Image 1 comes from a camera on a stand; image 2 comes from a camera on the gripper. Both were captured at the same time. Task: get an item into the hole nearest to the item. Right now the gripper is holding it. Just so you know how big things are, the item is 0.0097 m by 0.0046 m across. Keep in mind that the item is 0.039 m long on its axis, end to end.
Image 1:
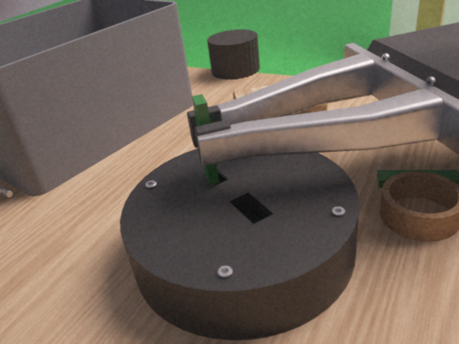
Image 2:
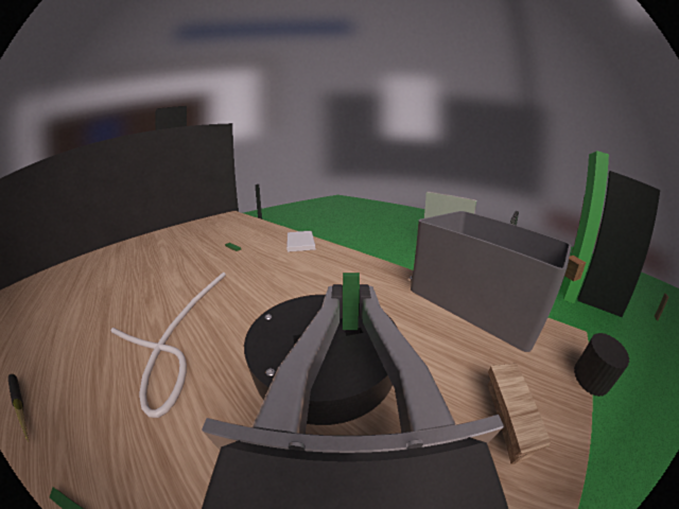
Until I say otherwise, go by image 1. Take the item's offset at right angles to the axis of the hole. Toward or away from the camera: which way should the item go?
Away from the camera
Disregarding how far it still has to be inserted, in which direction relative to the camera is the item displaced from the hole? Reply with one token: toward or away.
toward
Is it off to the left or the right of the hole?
left
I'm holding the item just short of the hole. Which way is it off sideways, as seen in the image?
Left.
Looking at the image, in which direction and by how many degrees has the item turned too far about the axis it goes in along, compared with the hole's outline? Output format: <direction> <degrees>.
clockwise 16
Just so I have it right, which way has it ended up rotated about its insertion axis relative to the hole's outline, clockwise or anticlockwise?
Clockwise
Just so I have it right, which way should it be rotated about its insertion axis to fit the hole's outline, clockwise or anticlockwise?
Anticlockwise
